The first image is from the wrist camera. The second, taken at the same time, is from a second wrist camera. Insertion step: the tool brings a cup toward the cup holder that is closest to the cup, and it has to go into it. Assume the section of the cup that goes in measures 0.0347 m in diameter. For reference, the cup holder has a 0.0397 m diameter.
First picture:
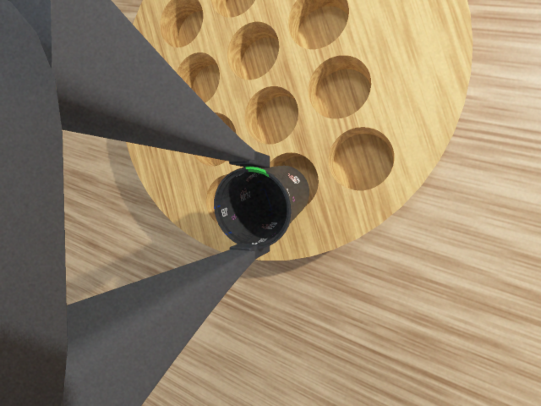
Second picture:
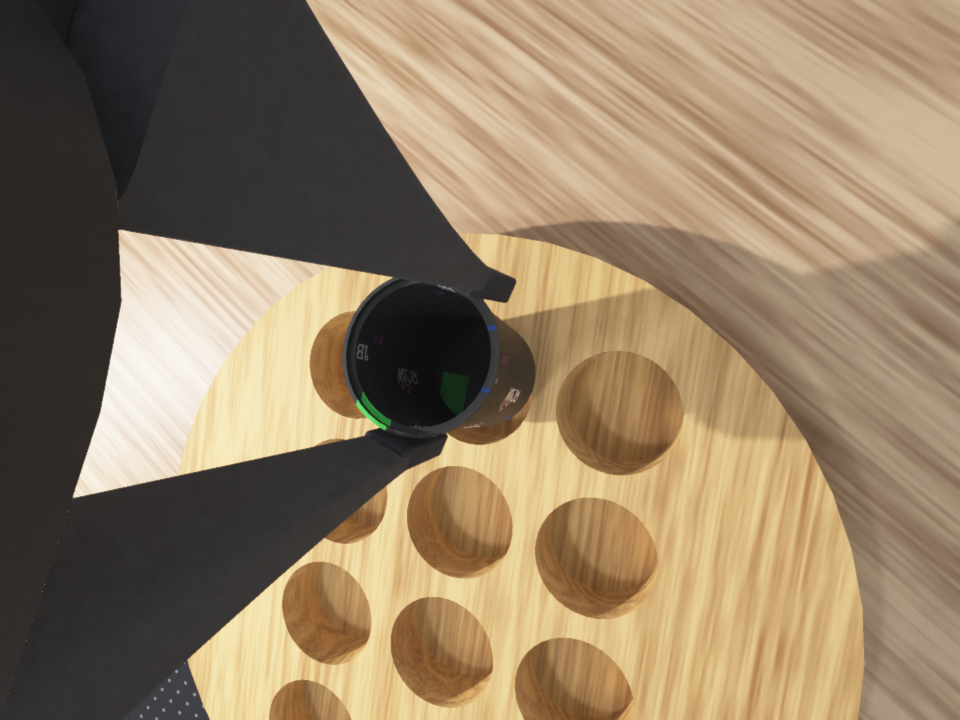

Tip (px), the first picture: (283, 191)
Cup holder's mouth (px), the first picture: (289, 181)
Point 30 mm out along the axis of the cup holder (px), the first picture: (274, 180)
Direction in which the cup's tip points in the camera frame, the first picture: [0.32, -0.18, 0.93]
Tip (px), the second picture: (483, 373)
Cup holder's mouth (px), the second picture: (476, 387)
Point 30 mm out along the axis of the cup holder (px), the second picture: (442, 395)
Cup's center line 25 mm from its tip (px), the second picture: (459, 365)
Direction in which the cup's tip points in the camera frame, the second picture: [0.29, 0.11, 0.95]
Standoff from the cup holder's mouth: 0.0064 m
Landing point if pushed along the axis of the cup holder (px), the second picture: (490, 372)
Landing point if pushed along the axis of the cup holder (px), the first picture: (286, 191)
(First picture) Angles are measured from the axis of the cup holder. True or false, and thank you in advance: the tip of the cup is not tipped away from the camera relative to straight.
False
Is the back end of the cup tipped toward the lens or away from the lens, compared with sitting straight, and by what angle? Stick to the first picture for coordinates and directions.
Toward the lens, 2°
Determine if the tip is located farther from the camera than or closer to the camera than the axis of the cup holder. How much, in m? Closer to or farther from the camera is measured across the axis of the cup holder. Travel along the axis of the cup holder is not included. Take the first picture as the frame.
0.0017 m farther
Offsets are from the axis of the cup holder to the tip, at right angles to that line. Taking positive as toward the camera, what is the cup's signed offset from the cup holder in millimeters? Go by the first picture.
-1.7 mm
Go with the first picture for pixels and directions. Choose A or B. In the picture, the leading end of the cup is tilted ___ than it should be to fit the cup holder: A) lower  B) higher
B
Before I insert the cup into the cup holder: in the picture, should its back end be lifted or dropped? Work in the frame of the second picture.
Dropped
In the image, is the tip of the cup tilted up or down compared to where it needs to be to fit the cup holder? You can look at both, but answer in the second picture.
down
